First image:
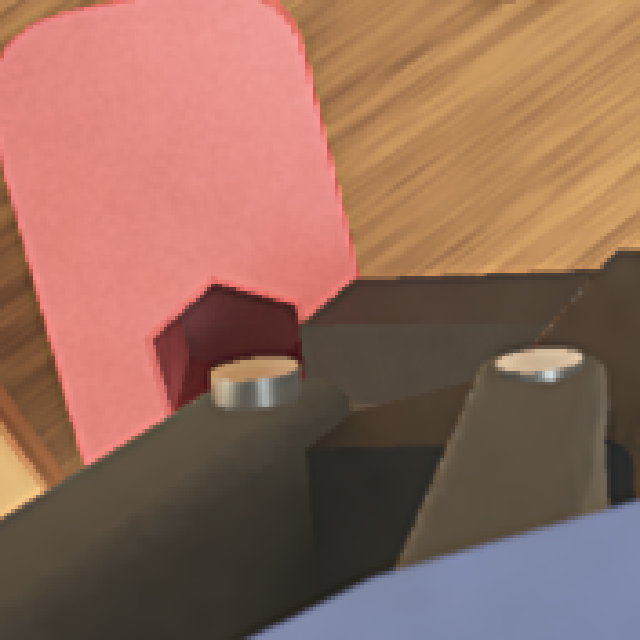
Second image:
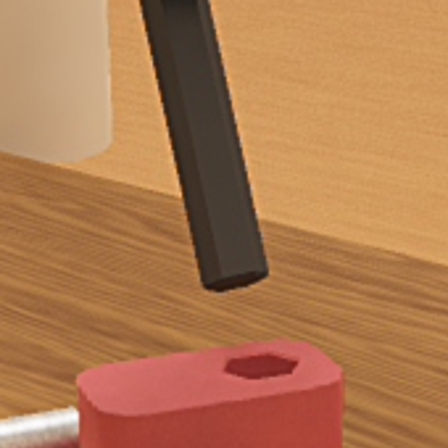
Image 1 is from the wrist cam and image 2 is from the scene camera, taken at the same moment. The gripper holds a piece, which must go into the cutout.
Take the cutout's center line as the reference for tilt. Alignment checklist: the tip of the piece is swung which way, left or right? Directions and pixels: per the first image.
left
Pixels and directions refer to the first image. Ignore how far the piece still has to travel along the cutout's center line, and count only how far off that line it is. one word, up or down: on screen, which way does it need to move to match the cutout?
down
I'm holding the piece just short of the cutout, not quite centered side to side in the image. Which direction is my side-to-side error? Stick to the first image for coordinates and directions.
Rightward.
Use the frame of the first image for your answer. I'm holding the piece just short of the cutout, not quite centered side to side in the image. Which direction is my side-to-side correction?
Leftward.
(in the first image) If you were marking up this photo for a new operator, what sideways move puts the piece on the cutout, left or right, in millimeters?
Left, 12.1 mm
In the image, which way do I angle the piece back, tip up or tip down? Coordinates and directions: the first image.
Tip up
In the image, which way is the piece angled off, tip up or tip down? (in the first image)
Tip down
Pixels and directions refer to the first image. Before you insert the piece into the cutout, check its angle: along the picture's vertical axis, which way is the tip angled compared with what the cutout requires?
Down
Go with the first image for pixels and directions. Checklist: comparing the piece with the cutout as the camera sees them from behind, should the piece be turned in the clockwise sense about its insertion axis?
No
